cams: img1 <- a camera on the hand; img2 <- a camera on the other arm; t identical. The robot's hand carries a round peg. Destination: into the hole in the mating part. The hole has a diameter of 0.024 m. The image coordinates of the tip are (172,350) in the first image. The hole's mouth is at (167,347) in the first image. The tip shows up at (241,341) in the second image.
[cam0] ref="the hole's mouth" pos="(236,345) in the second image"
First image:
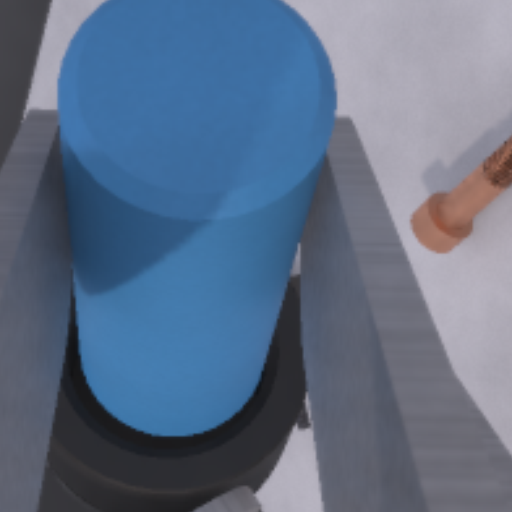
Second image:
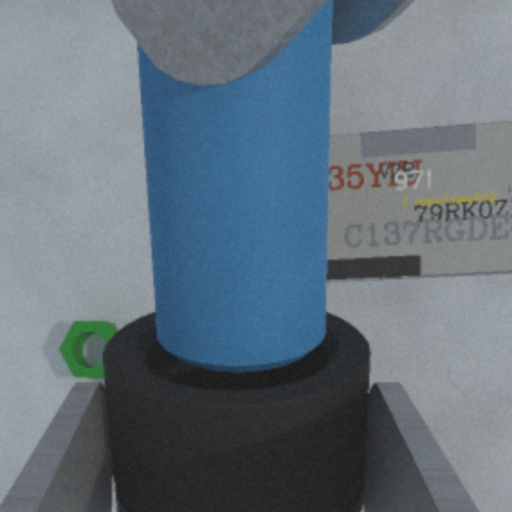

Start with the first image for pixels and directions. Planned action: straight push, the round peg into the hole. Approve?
Yes. It's lined up and straight, so slide it straight in.
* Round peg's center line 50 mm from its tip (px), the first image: (189,172)
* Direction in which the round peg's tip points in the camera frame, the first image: [-0.04, 0.41, 0.91]
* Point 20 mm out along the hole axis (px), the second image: (233,192)
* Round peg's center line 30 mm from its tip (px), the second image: (235,100)
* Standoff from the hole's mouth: 0.5 mm
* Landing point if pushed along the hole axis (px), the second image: (241,344)
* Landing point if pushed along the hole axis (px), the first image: (172,351)
